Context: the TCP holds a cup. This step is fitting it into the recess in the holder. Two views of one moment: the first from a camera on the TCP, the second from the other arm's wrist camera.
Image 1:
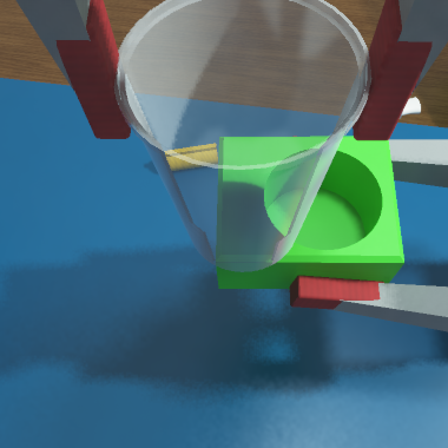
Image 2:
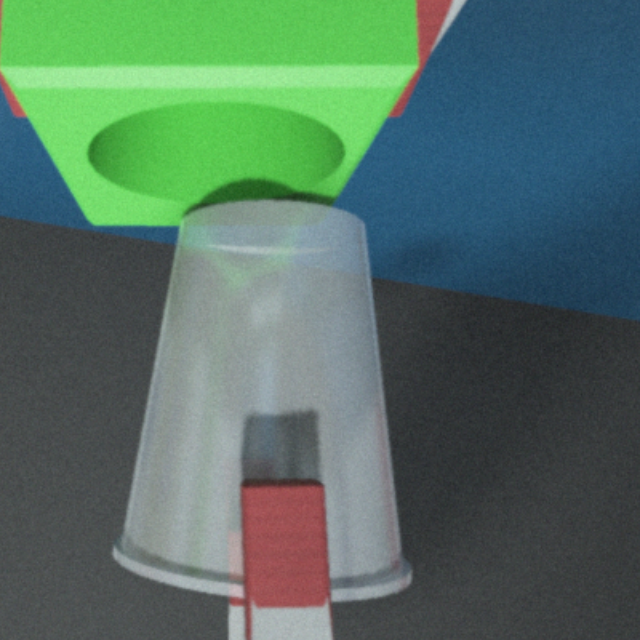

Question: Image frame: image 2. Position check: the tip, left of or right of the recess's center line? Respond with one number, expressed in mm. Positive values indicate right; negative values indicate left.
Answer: 11.4
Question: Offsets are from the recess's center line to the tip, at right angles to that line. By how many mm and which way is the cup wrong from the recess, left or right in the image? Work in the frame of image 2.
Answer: 11.4 mm right
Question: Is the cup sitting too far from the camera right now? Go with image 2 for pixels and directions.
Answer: Yes
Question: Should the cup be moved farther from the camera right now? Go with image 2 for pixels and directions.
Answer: No
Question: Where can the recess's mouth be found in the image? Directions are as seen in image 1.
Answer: (322, 196)
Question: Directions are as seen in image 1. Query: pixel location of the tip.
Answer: (243, 222)
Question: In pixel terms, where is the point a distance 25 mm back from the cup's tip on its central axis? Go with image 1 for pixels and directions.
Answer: (242, 183)
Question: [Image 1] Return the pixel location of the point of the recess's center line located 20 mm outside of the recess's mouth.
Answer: (331, 166)
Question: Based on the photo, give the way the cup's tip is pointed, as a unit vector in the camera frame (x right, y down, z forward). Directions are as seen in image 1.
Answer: [0.03, 0.41, 0.91]
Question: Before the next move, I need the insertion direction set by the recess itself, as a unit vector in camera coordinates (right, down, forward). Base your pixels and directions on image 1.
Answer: [0.02, 0.37, 0.93]
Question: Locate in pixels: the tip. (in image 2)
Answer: (270, 229)
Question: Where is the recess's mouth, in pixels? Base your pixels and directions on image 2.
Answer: (214, 162)
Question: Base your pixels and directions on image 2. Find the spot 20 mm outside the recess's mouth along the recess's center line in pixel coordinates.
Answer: (214, 269)
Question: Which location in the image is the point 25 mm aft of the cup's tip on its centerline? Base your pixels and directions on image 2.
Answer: (266, 337)
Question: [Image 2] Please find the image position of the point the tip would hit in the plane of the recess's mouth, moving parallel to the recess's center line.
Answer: (270, 215)
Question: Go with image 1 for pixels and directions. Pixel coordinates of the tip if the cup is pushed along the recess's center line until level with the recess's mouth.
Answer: (243, 226)
